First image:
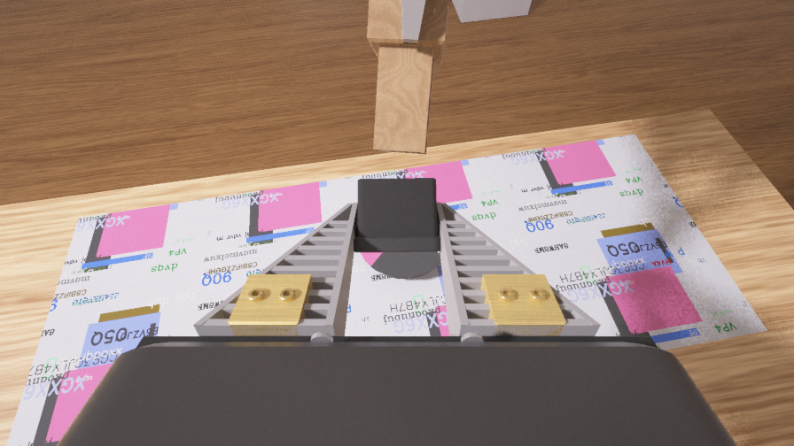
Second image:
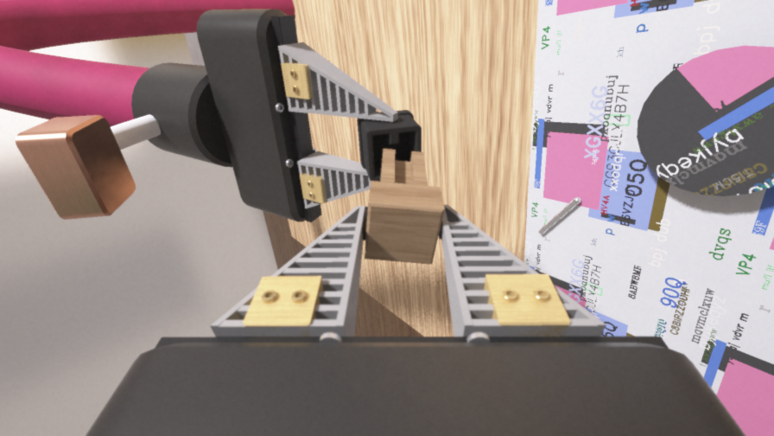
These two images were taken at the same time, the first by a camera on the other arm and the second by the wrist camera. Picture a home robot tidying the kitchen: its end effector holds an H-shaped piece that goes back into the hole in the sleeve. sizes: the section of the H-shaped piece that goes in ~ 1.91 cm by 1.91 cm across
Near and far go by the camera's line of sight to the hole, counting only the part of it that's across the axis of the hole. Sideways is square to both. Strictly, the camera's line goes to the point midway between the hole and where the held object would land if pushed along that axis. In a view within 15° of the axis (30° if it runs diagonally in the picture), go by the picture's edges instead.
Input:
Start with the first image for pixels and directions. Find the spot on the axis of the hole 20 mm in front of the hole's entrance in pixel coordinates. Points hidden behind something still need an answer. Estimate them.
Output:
[395, 134]

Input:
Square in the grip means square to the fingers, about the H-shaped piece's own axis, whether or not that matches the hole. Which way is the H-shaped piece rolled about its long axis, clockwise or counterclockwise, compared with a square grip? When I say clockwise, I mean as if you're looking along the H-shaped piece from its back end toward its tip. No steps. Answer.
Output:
Clockwise

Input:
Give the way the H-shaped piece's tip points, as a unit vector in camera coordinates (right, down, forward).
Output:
[-0.07, 0.98, 0.16]

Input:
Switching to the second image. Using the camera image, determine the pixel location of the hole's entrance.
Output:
[395, 154]

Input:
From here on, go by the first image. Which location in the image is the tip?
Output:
[401, 151]

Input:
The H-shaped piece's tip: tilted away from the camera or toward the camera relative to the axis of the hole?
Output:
Away

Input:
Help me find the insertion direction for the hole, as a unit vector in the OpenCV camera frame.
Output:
[0.02, 1.00, -0.06]

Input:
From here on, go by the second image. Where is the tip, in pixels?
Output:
[401, 168]

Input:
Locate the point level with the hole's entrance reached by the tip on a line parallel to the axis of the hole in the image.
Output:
[395, 158]

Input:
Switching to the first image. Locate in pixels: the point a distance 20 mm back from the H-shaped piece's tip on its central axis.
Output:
[405, 99]

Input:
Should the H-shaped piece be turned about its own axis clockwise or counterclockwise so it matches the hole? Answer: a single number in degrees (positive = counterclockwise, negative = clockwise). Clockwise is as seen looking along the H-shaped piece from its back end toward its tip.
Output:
7.2

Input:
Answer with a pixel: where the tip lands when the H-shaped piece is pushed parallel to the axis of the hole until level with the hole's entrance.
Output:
[401, 184]

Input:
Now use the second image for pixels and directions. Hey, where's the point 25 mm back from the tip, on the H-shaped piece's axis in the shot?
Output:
[401, 196]

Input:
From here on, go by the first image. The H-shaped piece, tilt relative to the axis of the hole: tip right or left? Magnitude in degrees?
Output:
Left, 5.1°

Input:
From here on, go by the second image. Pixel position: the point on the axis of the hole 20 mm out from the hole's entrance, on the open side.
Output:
[404, 169]

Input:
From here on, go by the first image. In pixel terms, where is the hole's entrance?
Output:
[396, 184]

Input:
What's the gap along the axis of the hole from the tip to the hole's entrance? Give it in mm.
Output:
13 mm
